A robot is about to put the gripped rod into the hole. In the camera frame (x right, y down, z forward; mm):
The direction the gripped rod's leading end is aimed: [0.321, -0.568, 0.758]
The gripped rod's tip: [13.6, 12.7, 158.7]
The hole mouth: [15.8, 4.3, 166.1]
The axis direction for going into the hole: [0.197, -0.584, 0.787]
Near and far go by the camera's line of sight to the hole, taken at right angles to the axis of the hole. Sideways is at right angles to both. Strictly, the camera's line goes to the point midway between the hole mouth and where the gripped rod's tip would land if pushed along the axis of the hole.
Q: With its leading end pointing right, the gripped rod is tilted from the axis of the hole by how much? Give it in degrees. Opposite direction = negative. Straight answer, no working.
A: 7

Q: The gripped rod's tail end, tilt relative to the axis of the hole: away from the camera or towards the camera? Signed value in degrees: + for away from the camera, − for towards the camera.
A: 1

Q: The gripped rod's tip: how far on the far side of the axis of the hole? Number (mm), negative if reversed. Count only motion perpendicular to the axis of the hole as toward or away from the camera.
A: 2.3
